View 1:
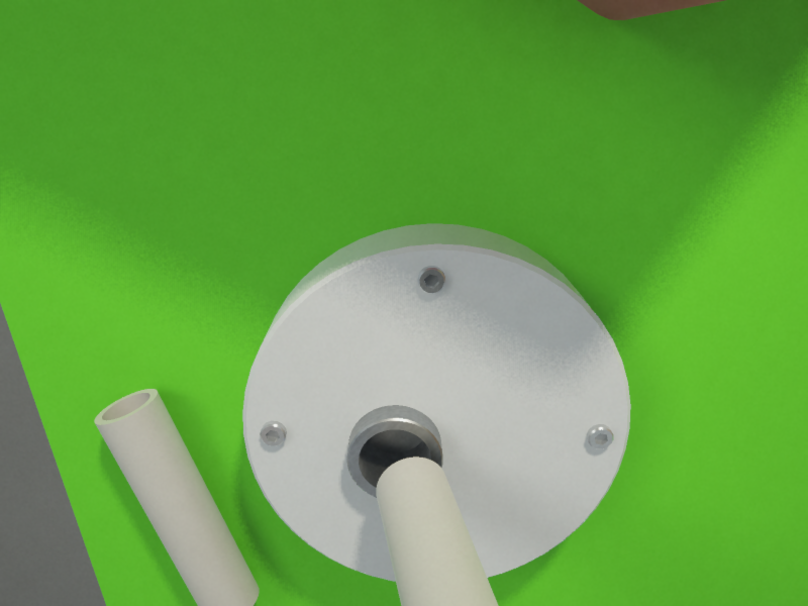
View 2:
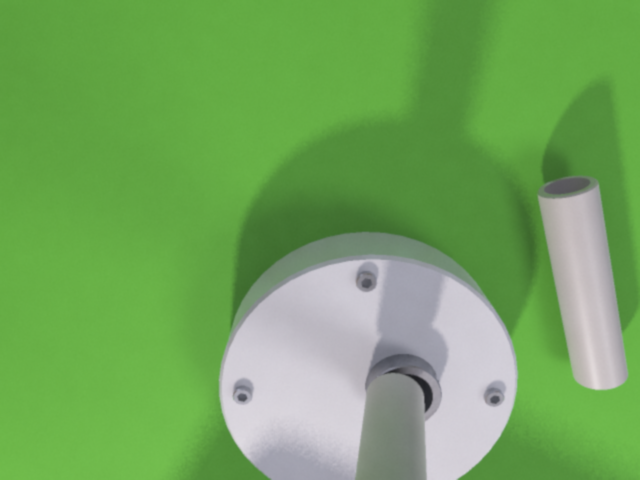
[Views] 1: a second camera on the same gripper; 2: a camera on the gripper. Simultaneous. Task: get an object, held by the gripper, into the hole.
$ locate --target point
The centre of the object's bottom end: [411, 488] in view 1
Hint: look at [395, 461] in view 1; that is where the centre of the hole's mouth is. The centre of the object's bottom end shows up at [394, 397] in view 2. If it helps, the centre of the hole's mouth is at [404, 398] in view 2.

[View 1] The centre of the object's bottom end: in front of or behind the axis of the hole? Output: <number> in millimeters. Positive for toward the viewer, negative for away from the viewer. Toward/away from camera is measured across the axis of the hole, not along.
-4.0
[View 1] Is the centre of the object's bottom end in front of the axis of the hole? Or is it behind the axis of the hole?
behind
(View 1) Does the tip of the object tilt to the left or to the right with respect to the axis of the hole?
left
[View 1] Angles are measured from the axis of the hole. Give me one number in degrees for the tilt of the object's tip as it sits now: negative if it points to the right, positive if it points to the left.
+10°
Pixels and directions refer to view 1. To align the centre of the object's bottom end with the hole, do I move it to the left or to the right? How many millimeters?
left, 3.9 mm
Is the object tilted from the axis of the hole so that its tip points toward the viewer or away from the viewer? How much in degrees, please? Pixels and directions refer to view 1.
toward, 1 deg
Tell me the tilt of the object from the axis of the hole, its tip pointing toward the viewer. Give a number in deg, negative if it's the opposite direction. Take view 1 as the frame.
1
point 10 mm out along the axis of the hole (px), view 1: [394, 486]
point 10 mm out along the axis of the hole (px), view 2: [410, 419]
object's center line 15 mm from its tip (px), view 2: [393, 431]
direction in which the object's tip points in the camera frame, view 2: [0.16, -0.33, 0.93]
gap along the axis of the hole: 5.1 mm
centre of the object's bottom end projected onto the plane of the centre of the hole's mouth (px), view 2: [392, 387]
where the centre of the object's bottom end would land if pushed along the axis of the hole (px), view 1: [411, 475]
